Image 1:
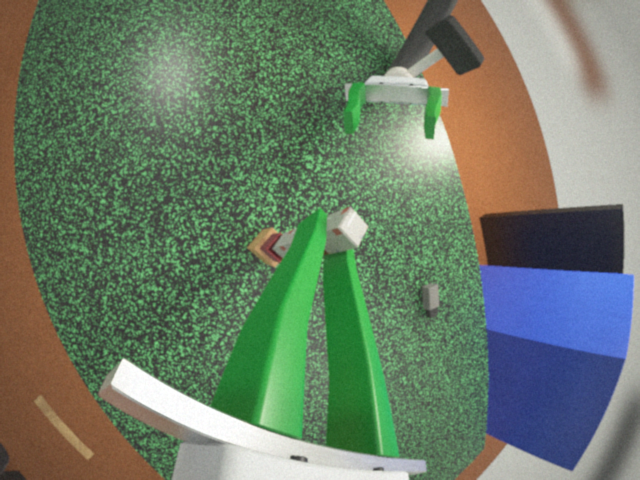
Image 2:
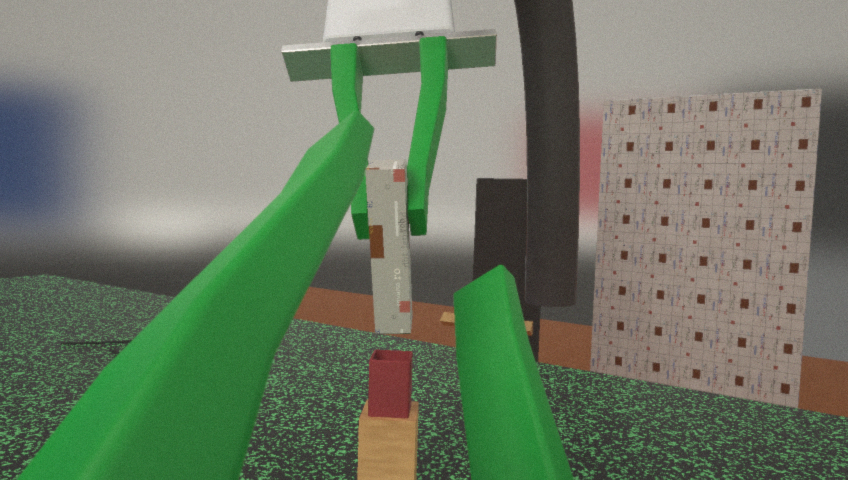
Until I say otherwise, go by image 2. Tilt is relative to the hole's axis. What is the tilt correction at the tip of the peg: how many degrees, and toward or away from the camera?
15° toward the camera
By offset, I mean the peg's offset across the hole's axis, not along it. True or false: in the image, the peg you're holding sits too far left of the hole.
False
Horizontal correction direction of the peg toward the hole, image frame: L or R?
L
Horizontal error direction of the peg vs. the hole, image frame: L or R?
R
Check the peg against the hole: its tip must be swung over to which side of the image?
Left
